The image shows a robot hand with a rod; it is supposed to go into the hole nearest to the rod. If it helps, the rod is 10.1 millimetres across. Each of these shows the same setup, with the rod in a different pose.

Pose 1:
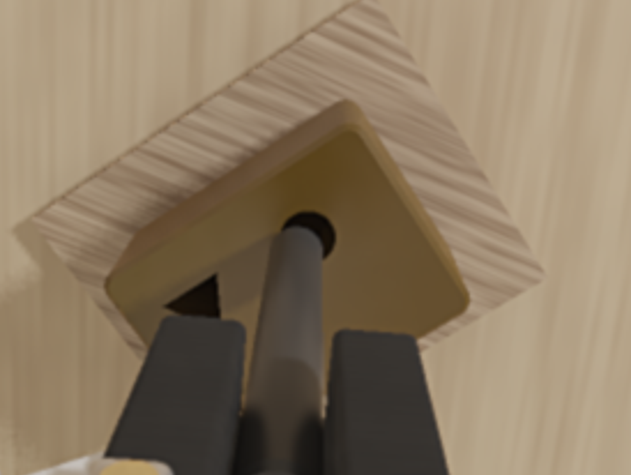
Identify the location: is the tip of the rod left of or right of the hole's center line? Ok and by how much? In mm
left, 2.1 mm
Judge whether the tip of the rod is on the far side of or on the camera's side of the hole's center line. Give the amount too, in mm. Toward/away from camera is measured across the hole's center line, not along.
far side, 2.5 mm
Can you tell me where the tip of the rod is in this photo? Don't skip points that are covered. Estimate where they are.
[296, 251]
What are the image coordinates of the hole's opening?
[308, 237]

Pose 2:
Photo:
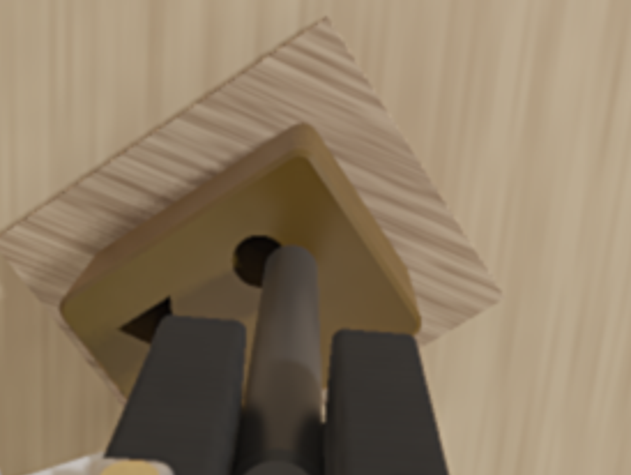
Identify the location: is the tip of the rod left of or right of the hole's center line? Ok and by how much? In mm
right, 6.3 mm
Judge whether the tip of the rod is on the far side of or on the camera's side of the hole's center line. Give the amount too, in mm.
far side, 0.2 mm
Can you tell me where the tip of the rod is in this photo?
[291, 269]
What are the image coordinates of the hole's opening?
[259, 261]

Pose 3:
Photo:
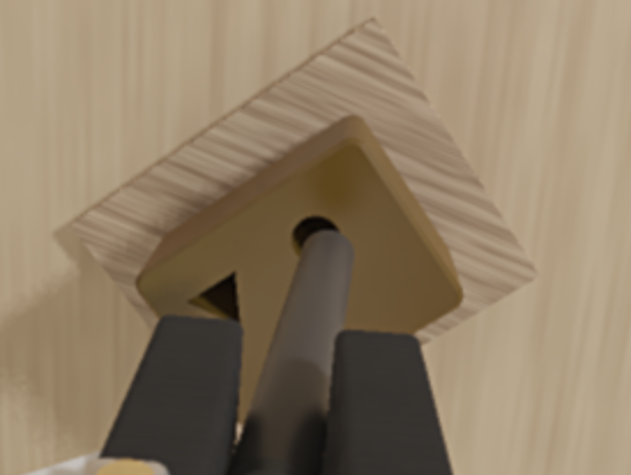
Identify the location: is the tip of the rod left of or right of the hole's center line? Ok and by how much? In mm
right, 2.8 mm
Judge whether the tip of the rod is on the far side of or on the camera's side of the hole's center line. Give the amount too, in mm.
camera's side, 4.0 mm
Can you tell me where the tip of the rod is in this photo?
[328, 254]
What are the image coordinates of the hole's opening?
[316, 240]

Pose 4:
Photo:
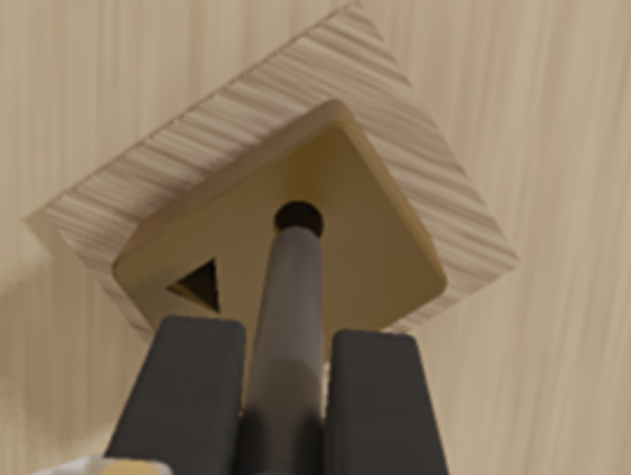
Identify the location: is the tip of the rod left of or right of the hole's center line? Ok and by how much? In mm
0.0 mm
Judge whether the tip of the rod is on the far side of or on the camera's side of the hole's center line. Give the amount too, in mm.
0.0 mm
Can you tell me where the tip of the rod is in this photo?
[296, 251]
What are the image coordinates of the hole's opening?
[298, 225]

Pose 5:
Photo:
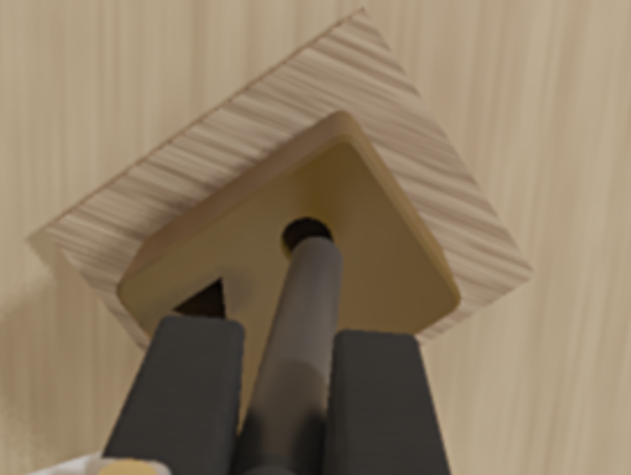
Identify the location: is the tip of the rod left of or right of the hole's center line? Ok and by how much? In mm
right, 2.2 mm
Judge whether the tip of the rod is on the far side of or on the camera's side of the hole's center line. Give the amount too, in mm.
far side, 0.1 mm
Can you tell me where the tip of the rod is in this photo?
[317, 261]
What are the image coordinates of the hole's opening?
[306, 242]
